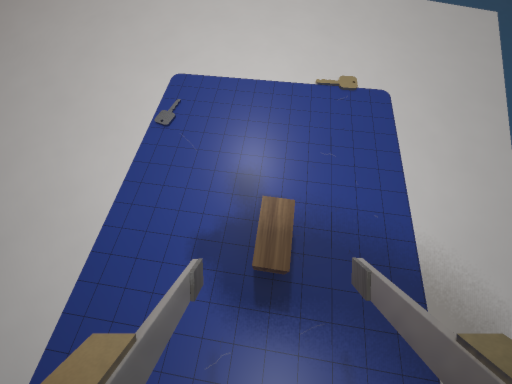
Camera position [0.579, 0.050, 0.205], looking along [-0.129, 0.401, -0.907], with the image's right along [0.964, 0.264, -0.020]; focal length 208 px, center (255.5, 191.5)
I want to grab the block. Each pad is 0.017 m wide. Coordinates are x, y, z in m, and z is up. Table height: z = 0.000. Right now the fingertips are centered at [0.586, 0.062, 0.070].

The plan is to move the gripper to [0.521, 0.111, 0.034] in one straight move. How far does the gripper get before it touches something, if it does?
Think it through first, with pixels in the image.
Path of the gripper's tip: [276, 270] to [216, 197]
Height above the table: 0.070 m to 0.034 m
After 0.071 m, a finger hits the block at [279, 216].
Answer: About 0.071 m

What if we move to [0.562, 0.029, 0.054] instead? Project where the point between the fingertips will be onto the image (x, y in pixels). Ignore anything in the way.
[226, 316]

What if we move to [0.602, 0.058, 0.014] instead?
[289, 286]

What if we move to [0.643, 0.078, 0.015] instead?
[341, 275]

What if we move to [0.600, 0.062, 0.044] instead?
[293, 278]
